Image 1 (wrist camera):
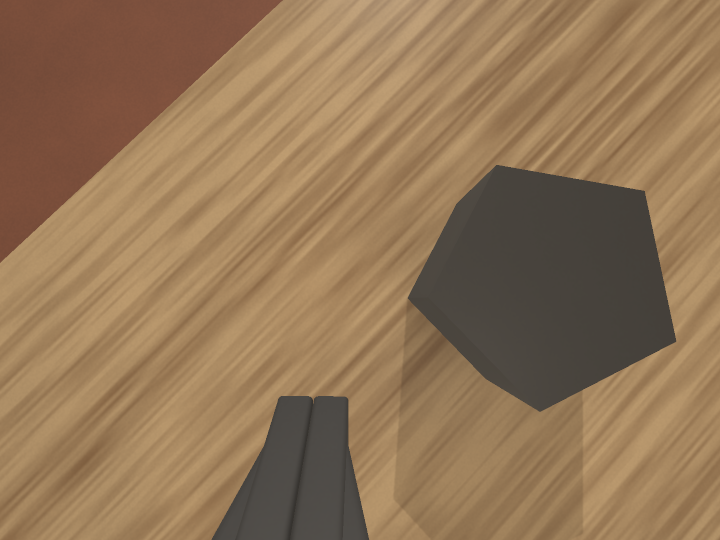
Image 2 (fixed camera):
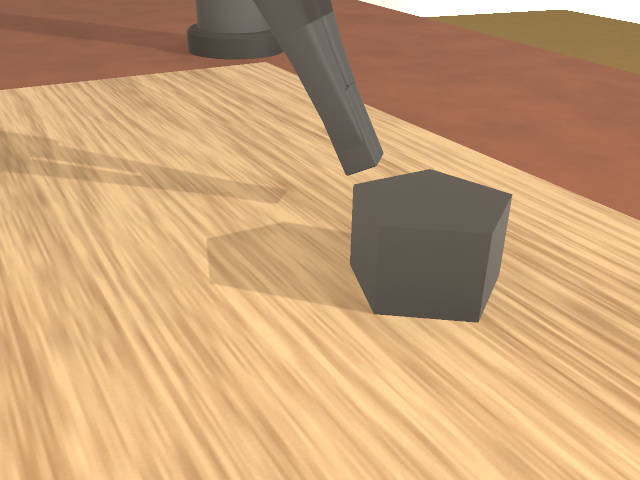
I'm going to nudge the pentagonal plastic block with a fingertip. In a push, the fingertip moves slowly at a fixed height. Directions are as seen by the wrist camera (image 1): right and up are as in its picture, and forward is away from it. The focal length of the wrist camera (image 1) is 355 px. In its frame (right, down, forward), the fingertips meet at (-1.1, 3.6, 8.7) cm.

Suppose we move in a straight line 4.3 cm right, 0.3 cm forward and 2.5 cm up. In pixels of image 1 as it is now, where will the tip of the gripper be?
(486, 314)

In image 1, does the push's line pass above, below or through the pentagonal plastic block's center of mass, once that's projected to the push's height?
Through it

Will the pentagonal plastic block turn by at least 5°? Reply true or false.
false

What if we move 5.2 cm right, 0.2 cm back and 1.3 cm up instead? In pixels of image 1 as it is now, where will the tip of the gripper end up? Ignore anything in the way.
(531, 368)

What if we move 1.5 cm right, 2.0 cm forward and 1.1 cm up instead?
(374, 355)
